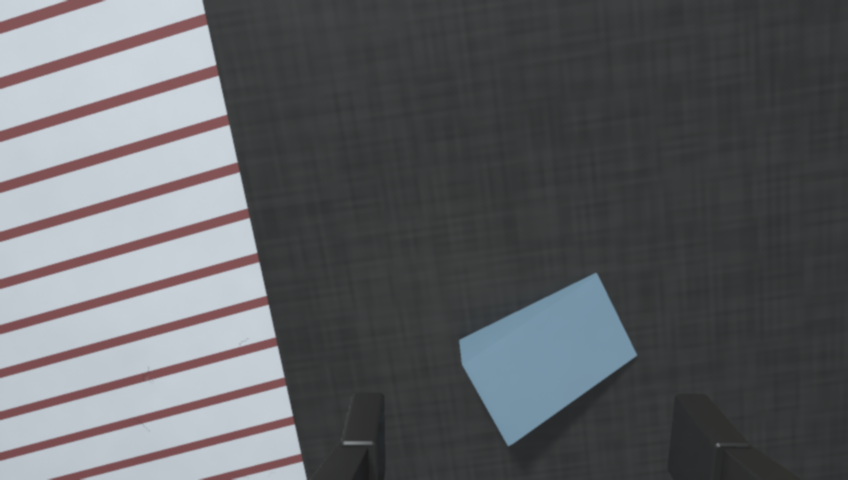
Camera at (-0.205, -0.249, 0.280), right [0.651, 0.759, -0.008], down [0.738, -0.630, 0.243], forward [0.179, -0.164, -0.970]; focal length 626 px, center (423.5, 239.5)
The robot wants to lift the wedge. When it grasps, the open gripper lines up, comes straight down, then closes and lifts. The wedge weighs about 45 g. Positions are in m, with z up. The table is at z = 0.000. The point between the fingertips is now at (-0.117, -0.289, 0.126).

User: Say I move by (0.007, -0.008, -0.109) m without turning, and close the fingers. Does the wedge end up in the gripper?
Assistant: No.

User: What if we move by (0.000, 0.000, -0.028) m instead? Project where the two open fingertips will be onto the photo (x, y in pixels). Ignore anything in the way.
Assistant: (391, 384) and (637, 385)

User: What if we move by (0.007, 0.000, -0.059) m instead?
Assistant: (409, 358) and (621, 359)

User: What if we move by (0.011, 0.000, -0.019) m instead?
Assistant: (413, 423) and (668, 424)
